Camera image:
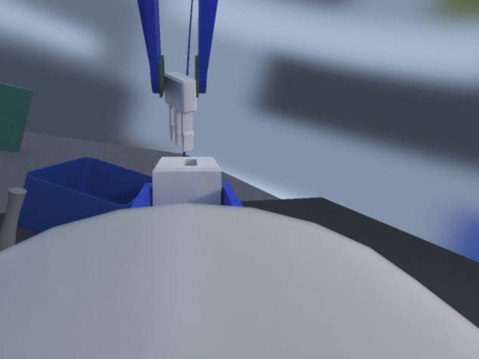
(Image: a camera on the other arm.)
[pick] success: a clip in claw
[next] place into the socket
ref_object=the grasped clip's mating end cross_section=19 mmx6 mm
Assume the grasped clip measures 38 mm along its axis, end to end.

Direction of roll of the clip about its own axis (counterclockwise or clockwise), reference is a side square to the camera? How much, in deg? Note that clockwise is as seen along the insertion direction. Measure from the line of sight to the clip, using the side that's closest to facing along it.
Counterclockwise, 25.2°
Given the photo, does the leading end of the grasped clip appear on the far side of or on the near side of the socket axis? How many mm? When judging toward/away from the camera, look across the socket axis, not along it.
Can't tell exactly from this view: probably between 2.0 mm to the near side and 11.0 mm to the far side. A closer look or another angle would help.
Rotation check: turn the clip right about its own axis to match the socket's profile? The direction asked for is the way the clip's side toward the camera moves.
No
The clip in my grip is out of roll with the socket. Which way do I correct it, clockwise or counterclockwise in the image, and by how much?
Clockwise, by 26.8°.
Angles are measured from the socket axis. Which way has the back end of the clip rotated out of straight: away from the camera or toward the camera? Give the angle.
Toward the camera, 19.1°
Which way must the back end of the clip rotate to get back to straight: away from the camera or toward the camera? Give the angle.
Away from the camera, 19.1°
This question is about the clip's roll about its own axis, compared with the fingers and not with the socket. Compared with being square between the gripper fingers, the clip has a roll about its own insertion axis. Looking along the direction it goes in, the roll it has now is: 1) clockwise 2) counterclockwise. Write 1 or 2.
2
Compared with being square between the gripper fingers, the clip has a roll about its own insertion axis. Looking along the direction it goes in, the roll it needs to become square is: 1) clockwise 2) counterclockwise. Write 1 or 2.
1
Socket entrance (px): [190, 162]
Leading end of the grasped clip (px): [181, 144]
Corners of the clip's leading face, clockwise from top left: [170, 140], [179, 138], [193, 149], [183, 151]
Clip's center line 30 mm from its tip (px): [179, 92]
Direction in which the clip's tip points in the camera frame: [0.00, 0.90, 0.44]
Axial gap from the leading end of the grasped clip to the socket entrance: 9.6 mm
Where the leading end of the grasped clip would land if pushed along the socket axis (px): [181, 161]
